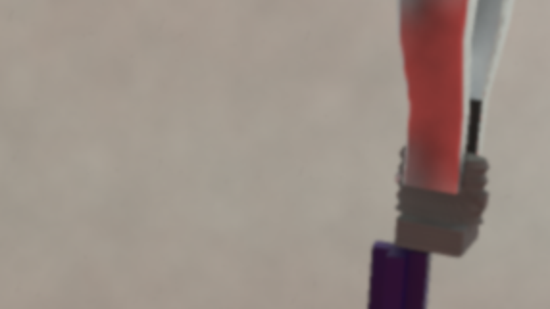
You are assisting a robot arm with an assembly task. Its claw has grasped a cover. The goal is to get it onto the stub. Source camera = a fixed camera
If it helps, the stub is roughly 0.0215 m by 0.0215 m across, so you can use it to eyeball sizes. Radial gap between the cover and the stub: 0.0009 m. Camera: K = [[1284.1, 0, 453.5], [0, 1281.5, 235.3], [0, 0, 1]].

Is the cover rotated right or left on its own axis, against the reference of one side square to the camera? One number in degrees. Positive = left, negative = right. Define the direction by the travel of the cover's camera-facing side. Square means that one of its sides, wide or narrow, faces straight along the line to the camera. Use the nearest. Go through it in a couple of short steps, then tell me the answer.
Across its lower end, its midline runs from [403, 235] to [470, 247]
Square to the camera, that would run from [402, 238] to [471, 244]
So it's rolled about 15° left
Answer: 15
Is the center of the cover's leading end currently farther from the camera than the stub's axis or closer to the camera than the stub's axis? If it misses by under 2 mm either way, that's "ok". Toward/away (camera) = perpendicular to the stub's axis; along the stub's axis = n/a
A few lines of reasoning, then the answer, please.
Lower end at [436, 241], stub at [402, 247]
Gap along the axis ≈ 1.3 mm
Pushed straight on, it lands at [436, 244]
Its miss has a component of 5.6 px farther from the camera
Scale that way ≈ 0.92 px/mm
Offset = 5.6 / 0.92 = 6.1 mm
Answer: farther
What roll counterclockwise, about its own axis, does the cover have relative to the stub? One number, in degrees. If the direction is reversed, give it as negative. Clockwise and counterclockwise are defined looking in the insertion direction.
-5
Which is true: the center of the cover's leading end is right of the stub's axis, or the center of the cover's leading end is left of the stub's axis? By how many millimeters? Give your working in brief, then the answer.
Lower end at [436, 241], stub at [402, 247]
Gap along the axis ≈ 1.3 mm
Pushed straight on, it lands at [436, 244]
Its miss has a component of 34.0 px right
Scale that way ≈ 2.67 px/mm
Offset = 34.0 / 2.67 = 12.7 mm
Answer: right, 12.7 mm
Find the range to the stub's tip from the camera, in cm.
47.9 cm
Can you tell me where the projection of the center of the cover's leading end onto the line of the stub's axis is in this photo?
[402, 244]
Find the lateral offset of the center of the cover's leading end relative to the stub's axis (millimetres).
14.1 mm
